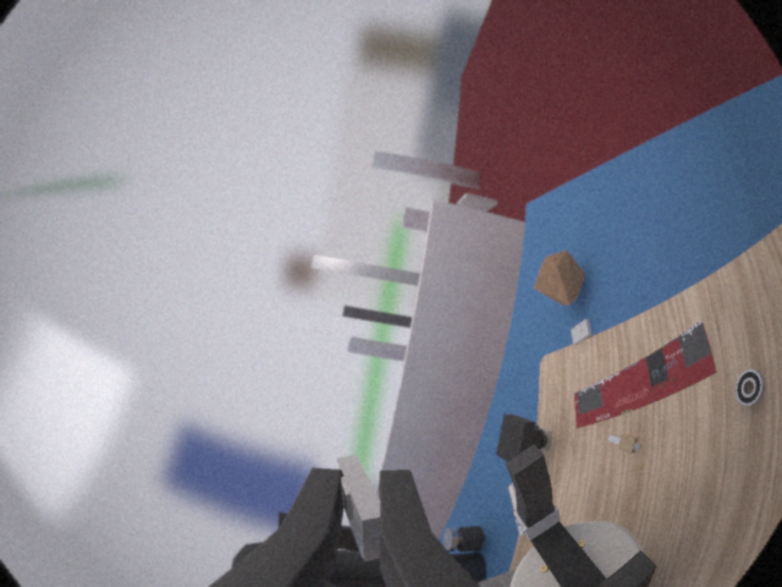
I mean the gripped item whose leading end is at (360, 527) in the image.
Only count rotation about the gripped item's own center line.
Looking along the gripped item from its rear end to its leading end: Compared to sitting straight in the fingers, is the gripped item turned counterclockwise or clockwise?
counterclockwise
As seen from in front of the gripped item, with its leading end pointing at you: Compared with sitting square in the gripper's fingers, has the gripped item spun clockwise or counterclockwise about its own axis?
clockwise
